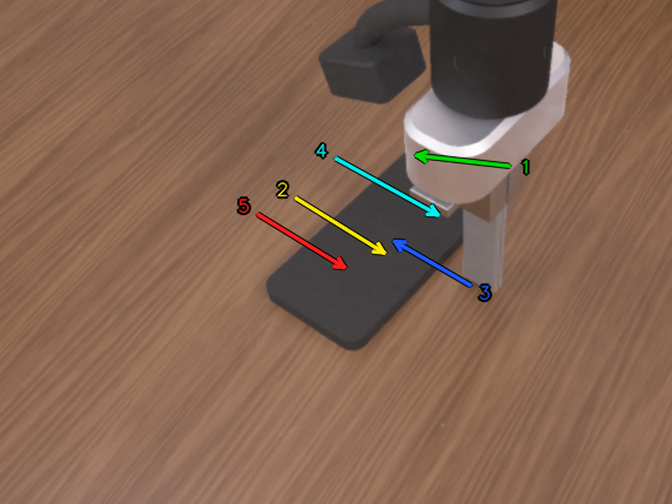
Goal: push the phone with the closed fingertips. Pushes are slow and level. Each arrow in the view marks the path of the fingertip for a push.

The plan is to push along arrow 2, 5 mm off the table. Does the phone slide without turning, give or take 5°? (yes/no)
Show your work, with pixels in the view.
The push goes from (296, 198) to (383, 252).
In the view, it goes mostly right.
The center of mass is at (388, 239).
The push's line passes below the center of mass.
Pushing right, below the center of mass, turns it counterclockwise.
Answer: no
